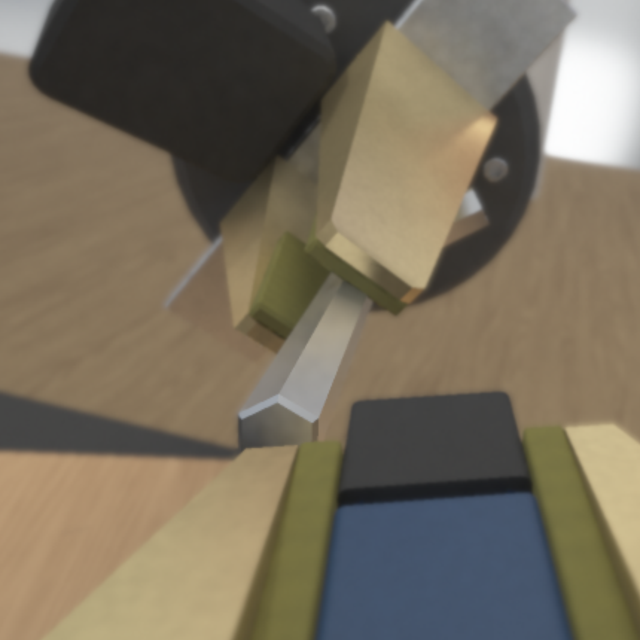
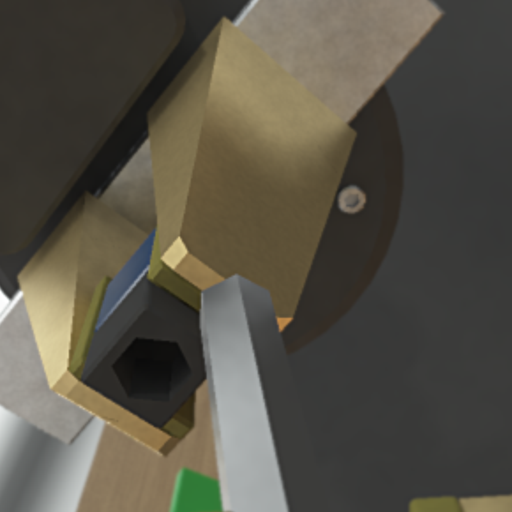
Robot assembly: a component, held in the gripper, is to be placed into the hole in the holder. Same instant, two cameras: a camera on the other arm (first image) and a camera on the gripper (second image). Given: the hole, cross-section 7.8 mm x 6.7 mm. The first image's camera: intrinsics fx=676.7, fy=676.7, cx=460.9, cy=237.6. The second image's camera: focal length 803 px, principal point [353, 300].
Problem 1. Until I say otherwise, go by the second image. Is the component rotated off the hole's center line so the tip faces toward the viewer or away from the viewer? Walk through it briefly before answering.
If it were straight, the component would be seen about 25° from end-on
It's seen about 32° from end-on
Its tail end leans 32 - 25 = 7° away from the viewer, so its tip points toward the viewer
So: toward

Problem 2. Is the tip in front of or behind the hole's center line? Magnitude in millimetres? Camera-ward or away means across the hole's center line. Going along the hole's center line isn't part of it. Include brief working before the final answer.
The second image: tip at [234, 305], hole at [152, 370]
The first image: tip at [276, 439], hole at [433, 453]
Let g be the gap along the axis, d the offset away from the second image's camera, and s the offset to the right in the second image
s ≈ 7.1 mm
In the second image it looks -6.5 mm out along the axis: 0.49 g + 0.87 d - 0.08 s = -6.5
In the first image it looks 1.7 mm out along the axis: 0.59 g - 0.46 d - 0.66 s = 1.7
Solving: g = 3.8 mm, d = -9.0 mm
So: 9.0 mm in front

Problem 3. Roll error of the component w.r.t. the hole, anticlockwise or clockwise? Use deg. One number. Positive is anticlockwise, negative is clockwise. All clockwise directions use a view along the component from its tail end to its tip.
-24
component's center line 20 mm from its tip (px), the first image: [322, 346]
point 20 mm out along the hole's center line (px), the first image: [427, 327]
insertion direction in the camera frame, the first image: [0.07, 0.31, -0.95]
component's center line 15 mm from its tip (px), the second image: [254, 409]
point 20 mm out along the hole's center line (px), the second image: [134, 502]
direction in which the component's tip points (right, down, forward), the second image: [-0.22, -0.51, 0.83]
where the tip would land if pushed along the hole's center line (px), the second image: [233, 288]
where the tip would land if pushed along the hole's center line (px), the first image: [266, 472]

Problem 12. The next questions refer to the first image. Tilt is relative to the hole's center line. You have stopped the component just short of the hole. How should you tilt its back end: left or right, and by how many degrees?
Left, 3°

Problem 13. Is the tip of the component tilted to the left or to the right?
The tip is tilted to the left.
